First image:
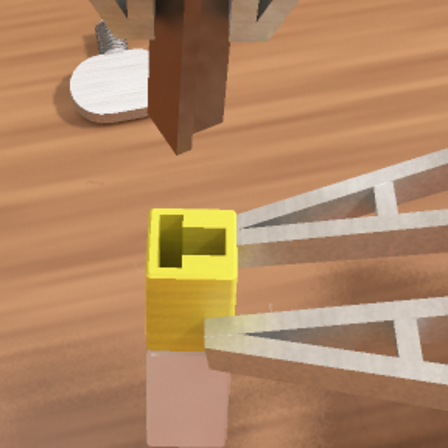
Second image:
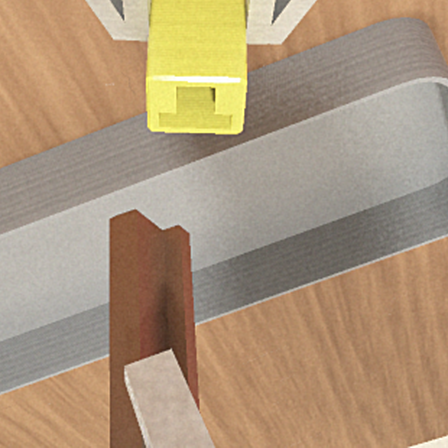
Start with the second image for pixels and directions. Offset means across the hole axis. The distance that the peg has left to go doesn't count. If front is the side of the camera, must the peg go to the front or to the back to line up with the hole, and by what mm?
To the front, 1.0 mm.
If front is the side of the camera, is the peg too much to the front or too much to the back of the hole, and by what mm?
Too much to the back, 1.0 mm.
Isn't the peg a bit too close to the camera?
No
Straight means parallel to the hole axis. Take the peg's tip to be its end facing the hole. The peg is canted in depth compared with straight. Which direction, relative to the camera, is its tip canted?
Away from the camera
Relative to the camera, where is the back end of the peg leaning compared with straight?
Toward the camera
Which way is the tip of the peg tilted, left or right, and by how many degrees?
Left, 4 degrees
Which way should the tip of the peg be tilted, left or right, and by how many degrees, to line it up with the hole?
Right, 4 degrees
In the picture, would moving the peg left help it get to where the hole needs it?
No
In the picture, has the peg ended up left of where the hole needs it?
Yes
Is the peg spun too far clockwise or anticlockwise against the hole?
anticlockwise
